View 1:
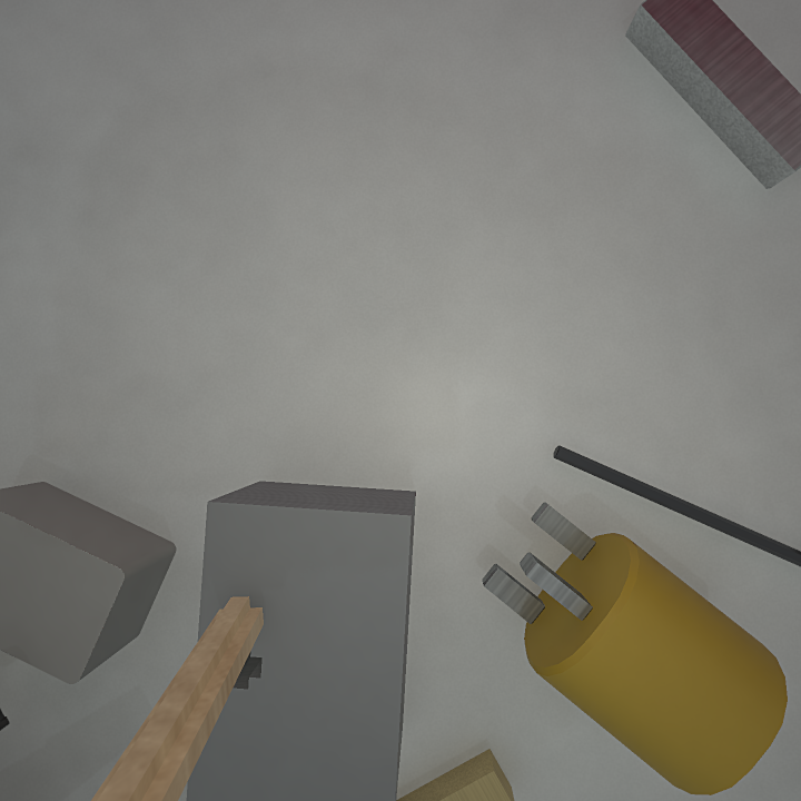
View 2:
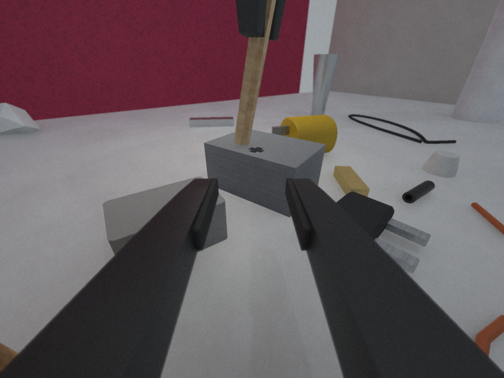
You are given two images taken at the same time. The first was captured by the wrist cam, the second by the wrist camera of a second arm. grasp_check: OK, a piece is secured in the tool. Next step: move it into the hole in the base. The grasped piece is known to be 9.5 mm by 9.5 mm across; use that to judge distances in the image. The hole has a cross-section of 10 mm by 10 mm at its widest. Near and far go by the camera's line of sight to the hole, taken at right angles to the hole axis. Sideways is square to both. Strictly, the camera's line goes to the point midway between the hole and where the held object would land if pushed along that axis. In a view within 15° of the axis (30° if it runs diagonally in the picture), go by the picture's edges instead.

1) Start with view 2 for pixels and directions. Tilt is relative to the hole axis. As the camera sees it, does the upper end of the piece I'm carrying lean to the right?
Yes
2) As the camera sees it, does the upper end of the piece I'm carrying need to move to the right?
No
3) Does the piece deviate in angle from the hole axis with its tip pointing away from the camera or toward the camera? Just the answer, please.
Away
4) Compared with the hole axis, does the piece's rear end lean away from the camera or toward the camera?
Toward
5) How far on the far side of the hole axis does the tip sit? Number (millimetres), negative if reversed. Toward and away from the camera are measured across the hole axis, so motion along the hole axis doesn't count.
7.6
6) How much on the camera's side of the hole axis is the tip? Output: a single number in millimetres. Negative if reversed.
-7.6
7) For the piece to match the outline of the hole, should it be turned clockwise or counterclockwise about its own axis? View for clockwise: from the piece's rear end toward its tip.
Clockwise
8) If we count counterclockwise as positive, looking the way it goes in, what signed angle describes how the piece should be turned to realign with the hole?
-5°
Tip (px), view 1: x=241, y=616
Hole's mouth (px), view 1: x=239, y=666
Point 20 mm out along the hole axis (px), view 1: x=194, y=725
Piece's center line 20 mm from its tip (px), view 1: x=203, y=683
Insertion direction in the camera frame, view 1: [0.05, 0.03, 1.00]
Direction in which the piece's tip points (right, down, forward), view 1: [-0.01, -0.13, 0.99]
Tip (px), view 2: x=241, y=142
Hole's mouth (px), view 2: x=256, y=149
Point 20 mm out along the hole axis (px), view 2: x=256, y=117
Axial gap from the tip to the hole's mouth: 2.2 mm
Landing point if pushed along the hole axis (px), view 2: x=241, y=145
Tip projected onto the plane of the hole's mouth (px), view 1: x=245, y=612
